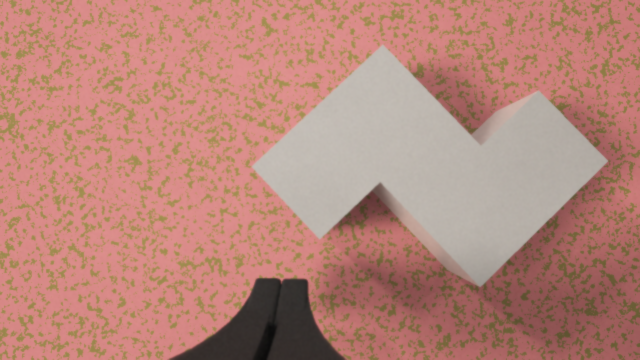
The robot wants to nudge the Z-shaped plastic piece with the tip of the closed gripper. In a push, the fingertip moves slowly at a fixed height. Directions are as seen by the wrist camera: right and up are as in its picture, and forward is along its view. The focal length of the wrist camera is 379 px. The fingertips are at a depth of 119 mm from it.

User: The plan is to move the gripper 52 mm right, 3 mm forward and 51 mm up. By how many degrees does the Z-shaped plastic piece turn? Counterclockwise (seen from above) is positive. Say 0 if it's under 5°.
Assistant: 0

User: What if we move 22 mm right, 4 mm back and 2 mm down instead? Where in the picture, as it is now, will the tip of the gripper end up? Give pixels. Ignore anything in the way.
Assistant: [351, 314]
